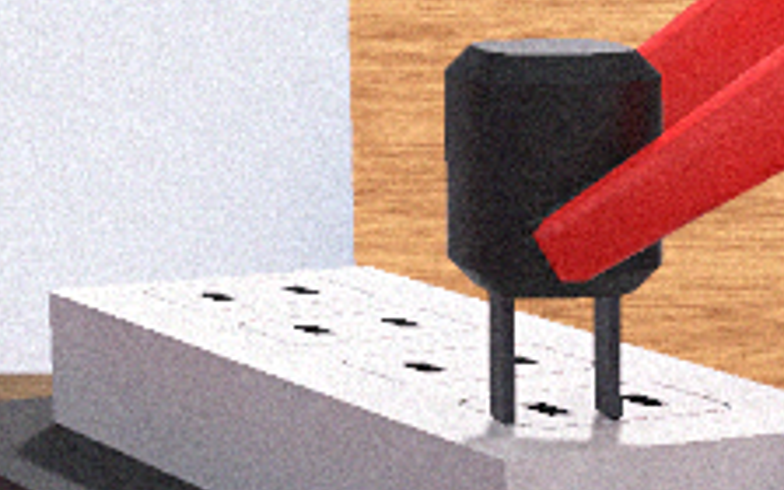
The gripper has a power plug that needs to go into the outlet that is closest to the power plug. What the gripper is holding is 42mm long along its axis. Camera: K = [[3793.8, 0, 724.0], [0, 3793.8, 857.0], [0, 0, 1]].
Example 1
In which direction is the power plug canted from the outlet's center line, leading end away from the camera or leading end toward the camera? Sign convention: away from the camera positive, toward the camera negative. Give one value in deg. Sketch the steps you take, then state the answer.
If it were straight, the power plug would be seen about 80° from end-on
It's seen about 80° from end-on
Its back end leans 80 - 80 = 0°
So: 0
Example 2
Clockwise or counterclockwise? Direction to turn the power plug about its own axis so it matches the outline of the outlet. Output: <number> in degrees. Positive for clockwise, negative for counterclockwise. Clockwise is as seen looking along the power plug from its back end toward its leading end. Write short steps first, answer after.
Across its leading end, its midline runs from [496, 421] to [614, 415]
Matched to the outlet, that would run from [500, 423] to [609, 413]
So it's rolled about 12° clockwise
So: -12
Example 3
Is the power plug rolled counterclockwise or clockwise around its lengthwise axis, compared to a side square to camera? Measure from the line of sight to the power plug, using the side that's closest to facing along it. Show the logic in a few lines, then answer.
Across its leading end, its midline runs from [496, 421] to [614, 415]
Square to the camera, that would run from [494, 418] to [616, 418]
So it's rolled about 16° counterclockwise
So: counterclockwise
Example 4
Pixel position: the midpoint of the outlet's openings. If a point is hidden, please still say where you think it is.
[595, 404]
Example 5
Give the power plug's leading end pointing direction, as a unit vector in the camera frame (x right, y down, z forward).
[0.00, 0.96, 0.29]
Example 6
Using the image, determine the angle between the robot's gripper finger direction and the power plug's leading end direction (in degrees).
59
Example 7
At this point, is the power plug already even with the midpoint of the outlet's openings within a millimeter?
yes
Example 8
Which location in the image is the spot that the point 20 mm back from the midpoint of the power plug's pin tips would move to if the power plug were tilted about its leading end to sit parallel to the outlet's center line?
[554, 245]
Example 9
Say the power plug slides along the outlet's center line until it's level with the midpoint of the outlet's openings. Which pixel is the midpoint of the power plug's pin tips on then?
[555, 419]
